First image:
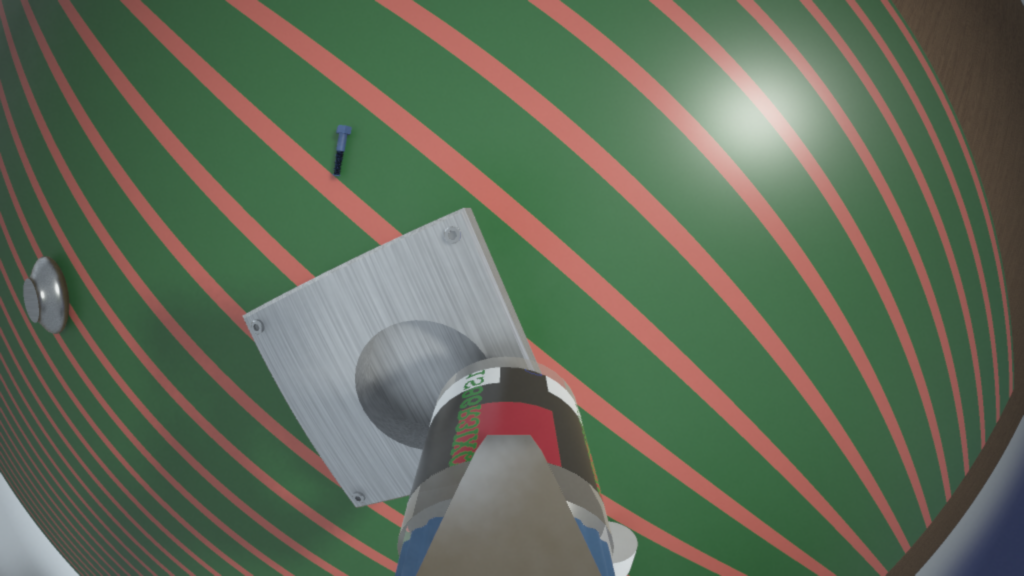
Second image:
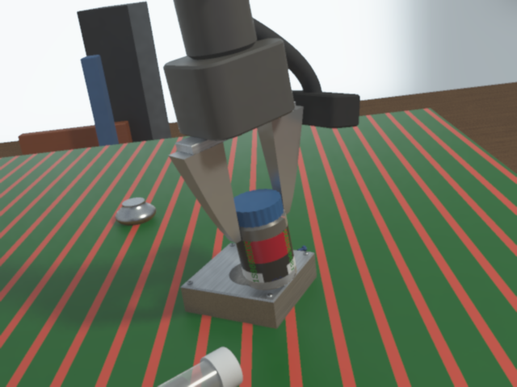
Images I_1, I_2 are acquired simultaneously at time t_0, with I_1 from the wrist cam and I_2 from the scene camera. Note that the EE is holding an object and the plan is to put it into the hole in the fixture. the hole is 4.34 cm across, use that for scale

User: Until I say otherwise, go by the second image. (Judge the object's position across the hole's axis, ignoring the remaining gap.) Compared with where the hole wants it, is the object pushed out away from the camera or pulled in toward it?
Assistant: Pulled in
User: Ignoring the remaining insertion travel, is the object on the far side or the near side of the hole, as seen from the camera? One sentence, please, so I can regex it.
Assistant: It is on the near side.
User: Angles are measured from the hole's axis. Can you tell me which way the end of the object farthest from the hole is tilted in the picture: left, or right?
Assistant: Left
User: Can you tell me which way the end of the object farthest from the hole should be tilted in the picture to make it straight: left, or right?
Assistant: Right
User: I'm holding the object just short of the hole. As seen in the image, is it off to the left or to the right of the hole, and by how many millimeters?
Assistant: To the right, 11.0 mm
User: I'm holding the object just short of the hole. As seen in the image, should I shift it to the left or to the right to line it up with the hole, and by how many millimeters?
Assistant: To the left, 11.0 mm
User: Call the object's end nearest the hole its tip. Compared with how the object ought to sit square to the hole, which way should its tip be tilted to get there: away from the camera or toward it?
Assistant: Toward it
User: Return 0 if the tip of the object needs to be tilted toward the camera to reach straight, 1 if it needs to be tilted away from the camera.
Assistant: 0
